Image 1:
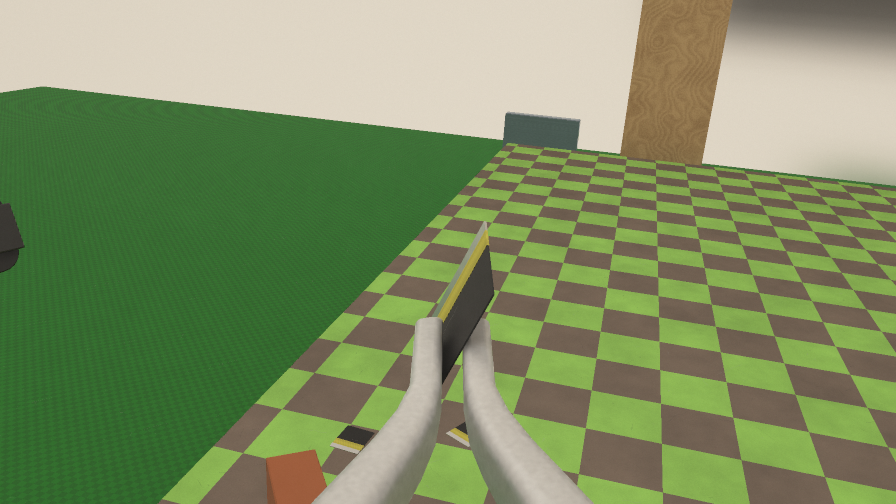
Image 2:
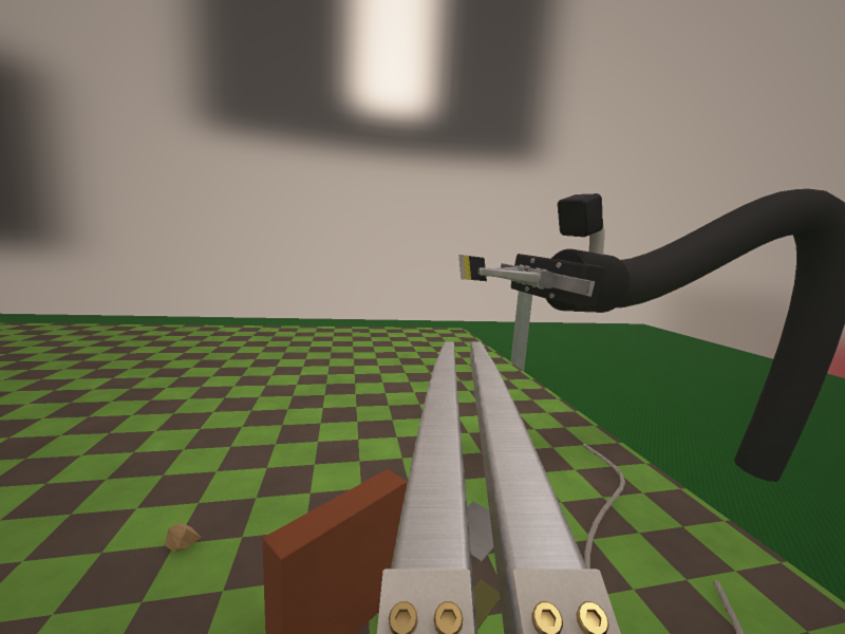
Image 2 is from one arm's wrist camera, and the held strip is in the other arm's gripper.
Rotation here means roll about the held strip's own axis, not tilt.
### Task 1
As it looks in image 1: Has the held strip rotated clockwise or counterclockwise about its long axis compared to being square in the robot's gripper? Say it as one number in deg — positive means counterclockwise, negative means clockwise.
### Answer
-26.1
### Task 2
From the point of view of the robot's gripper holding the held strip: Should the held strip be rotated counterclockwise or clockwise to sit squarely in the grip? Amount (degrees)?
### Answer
counterclockwise, 26.1°
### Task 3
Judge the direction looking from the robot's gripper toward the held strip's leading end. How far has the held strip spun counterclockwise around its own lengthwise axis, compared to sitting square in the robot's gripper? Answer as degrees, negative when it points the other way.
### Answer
-26.1
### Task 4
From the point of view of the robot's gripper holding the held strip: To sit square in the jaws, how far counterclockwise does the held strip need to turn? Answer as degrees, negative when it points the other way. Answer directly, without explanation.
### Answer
26.1
